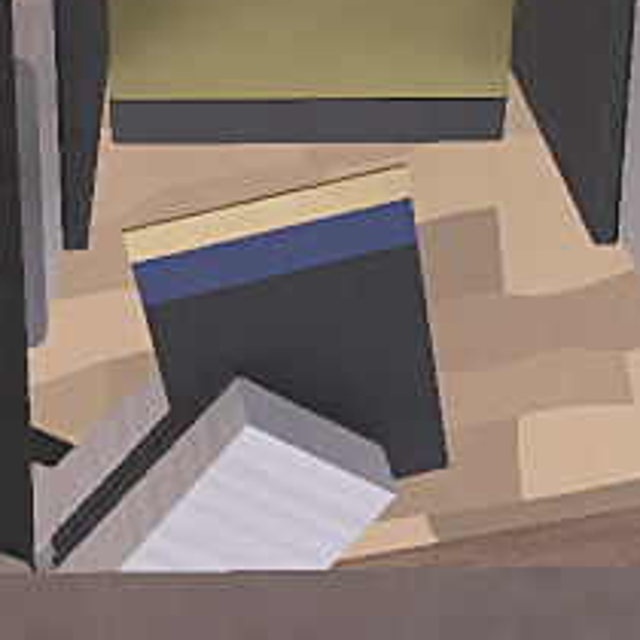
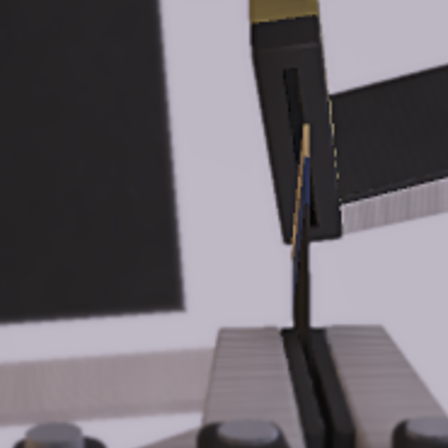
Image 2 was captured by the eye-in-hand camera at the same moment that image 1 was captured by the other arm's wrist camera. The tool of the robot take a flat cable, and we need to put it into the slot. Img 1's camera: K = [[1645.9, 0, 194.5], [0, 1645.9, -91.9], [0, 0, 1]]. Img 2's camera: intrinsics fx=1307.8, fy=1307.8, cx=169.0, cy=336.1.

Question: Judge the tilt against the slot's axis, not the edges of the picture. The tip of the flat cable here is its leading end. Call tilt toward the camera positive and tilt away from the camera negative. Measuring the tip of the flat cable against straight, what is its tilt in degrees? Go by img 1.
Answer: +4°
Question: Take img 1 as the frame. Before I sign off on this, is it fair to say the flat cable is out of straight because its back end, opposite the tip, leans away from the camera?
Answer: Yes
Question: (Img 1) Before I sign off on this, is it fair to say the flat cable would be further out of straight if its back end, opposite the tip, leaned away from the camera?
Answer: Yes
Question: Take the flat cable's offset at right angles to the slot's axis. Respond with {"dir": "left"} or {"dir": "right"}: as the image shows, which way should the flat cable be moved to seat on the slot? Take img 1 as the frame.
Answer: {"dir": "right"}
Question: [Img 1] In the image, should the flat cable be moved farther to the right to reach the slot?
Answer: Yes
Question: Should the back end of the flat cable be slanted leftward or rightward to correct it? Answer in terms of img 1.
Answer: It should be slanted leftward.
